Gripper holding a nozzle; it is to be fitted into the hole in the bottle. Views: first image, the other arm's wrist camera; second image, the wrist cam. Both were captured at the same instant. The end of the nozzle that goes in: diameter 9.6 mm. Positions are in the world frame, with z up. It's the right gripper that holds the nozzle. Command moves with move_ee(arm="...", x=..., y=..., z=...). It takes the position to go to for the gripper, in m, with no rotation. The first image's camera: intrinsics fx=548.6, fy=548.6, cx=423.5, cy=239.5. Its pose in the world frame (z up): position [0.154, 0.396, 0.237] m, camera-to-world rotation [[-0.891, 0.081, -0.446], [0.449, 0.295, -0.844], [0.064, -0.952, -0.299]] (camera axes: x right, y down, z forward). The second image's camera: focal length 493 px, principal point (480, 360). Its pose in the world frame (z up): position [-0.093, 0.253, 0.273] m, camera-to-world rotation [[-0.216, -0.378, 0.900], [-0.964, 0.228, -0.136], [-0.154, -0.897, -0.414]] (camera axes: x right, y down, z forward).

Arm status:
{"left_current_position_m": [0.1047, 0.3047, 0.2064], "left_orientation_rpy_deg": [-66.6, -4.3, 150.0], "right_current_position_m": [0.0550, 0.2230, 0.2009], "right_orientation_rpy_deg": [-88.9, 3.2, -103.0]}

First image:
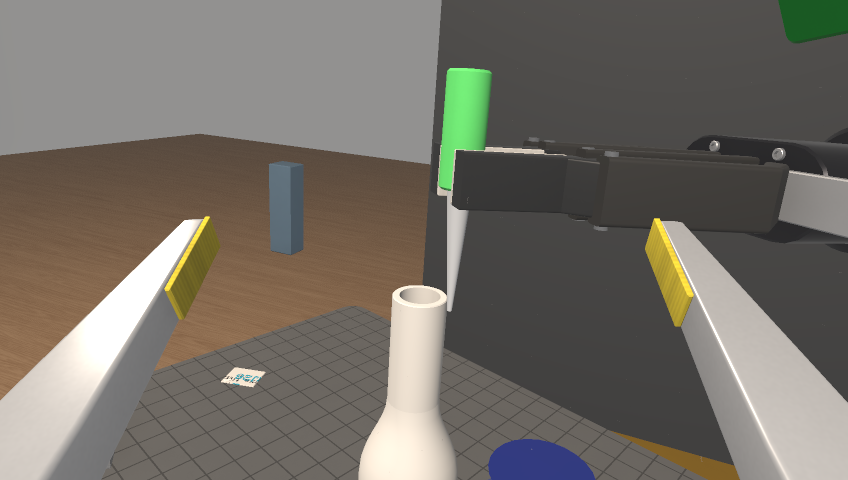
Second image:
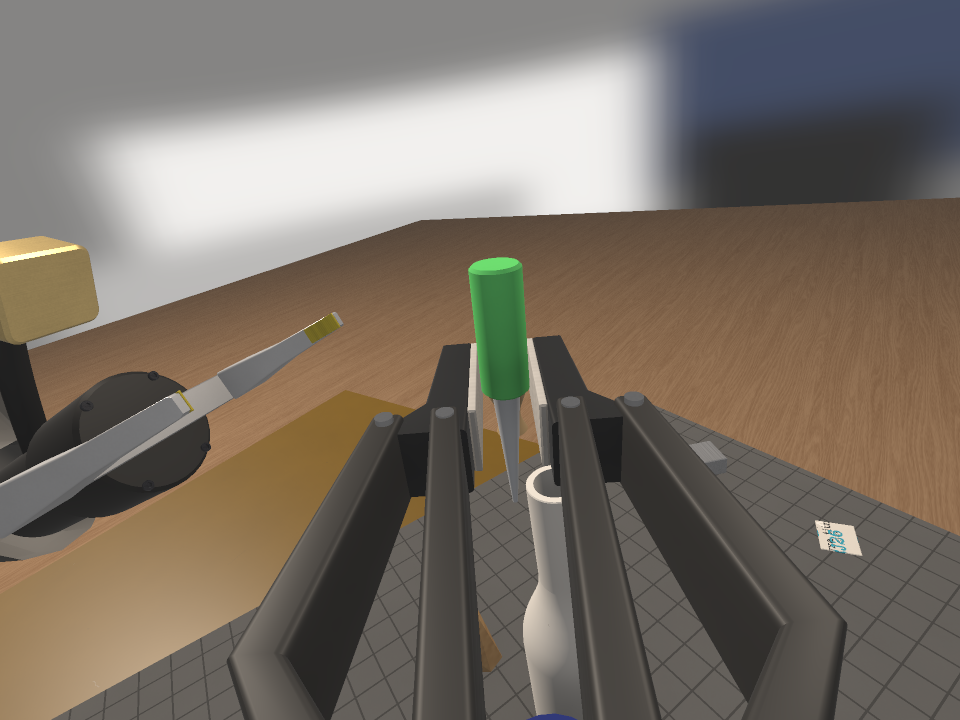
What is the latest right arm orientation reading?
[-88.9, 3.2, -103.0]

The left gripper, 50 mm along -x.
move_ee(arm="left", x=0.0547, y=0.3047, z=0.2064)
